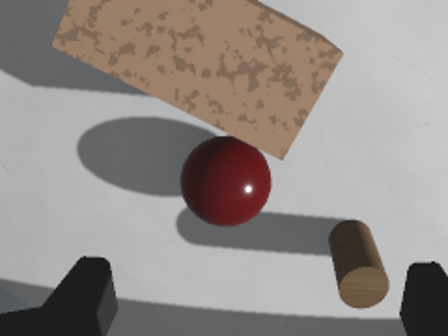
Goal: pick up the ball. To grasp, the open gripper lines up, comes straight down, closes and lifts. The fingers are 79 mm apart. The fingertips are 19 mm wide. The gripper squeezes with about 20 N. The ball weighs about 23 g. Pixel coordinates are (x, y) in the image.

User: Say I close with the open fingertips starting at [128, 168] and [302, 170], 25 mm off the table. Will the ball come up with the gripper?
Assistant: Yes.
